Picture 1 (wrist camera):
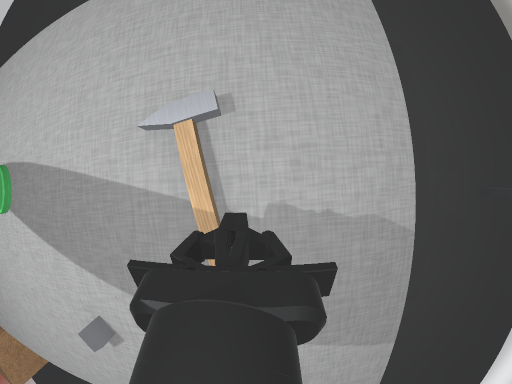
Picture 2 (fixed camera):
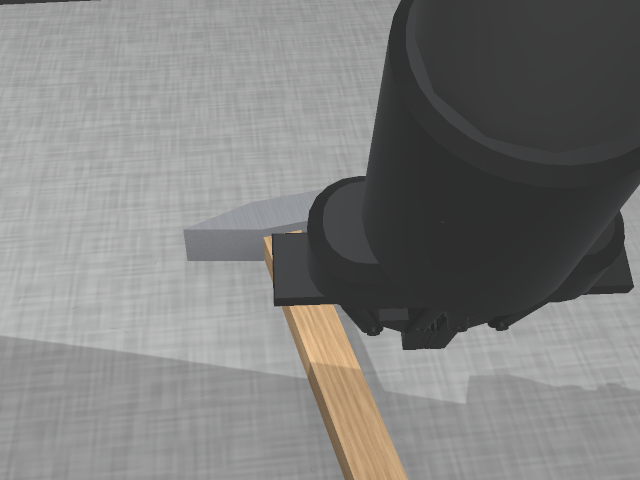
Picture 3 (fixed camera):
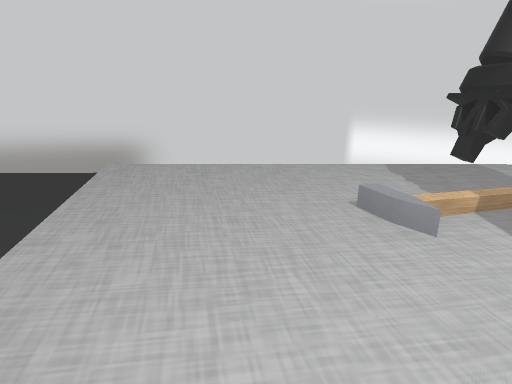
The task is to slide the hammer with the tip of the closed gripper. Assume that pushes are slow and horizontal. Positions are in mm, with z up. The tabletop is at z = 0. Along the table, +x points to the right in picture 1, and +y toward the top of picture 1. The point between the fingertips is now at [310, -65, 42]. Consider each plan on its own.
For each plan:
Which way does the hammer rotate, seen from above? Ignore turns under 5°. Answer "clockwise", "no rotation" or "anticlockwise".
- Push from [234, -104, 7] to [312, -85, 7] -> anticlockwise
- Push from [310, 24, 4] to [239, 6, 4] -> clockwise
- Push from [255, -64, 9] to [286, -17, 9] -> anticlockwise
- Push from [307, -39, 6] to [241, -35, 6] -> clockwise
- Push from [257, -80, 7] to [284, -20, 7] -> anticlockwise
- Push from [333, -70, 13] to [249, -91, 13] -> clockwise
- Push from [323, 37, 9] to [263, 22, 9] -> no rotation
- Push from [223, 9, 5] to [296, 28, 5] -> anticlockwise
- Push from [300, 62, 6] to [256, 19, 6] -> no rotation
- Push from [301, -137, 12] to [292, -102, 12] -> no rotation
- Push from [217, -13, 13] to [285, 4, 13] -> anticlockwise
